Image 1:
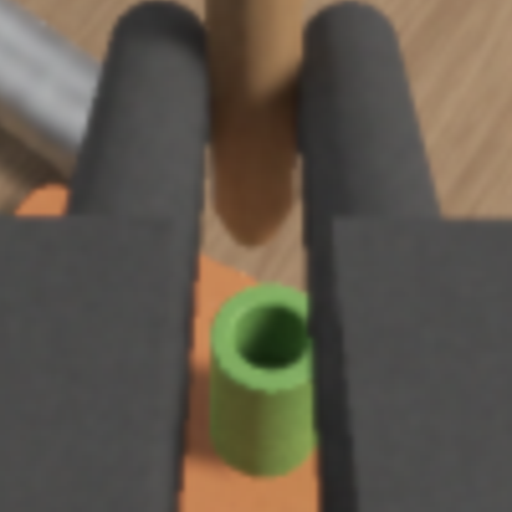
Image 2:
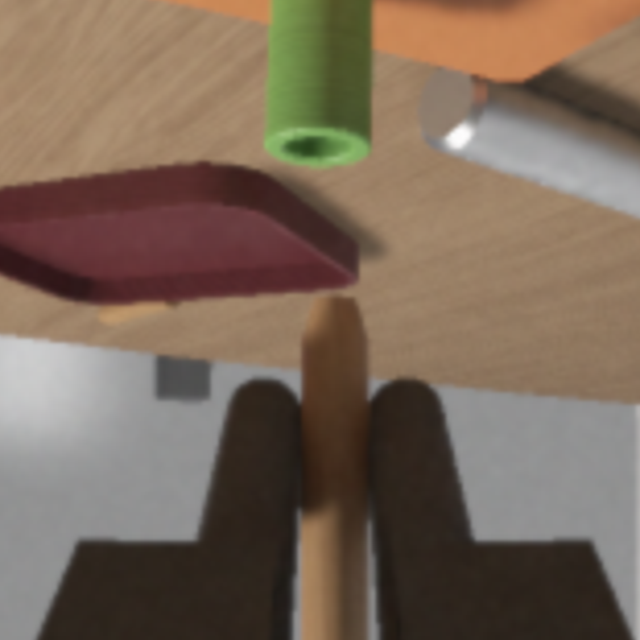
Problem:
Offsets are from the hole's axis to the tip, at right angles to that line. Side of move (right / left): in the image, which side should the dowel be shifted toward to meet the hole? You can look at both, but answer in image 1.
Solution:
Right
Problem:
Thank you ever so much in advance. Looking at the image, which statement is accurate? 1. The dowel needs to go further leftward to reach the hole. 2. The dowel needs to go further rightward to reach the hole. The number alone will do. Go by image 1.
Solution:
2
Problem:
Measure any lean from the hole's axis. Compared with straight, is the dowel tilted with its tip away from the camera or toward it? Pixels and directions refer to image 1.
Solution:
It's tilted with its tip toward the camera.
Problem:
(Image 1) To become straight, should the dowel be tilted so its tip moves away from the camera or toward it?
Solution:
It should be tilted so its tip moves away from the camera.
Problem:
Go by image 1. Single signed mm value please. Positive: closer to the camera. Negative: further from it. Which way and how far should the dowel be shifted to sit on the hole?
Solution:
3
